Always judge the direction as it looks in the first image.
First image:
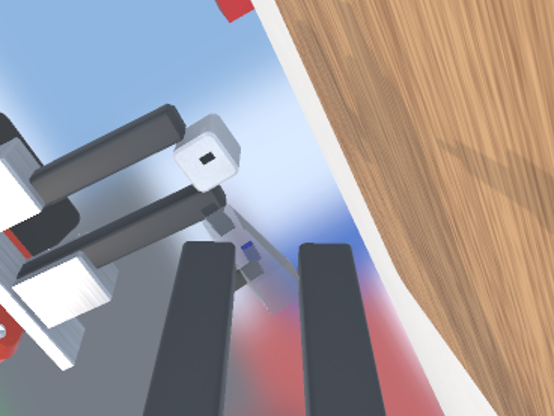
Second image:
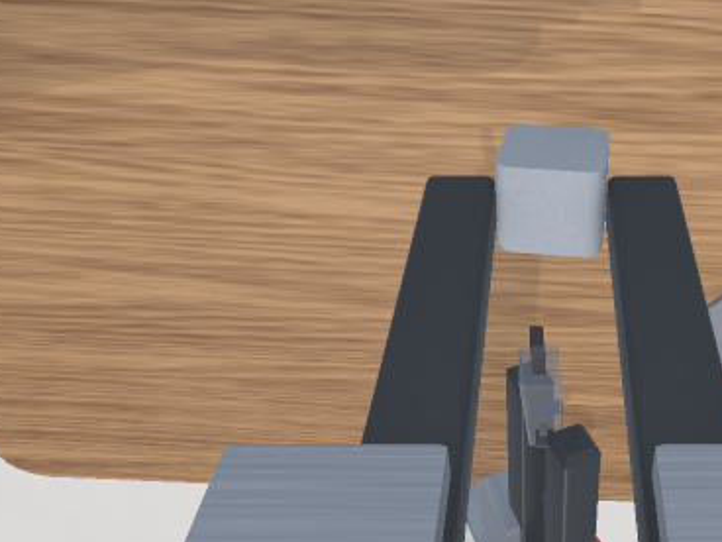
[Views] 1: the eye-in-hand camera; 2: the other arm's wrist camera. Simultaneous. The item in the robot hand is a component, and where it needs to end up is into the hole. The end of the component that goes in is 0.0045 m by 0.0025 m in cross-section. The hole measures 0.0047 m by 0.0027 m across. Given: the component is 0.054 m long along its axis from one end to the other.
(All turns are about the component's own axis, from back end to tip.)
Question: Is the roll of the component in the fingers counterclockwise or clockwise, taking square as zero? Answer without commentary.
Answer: Counterclockwise
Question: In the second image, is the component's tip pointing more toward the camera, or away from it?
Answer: Toward
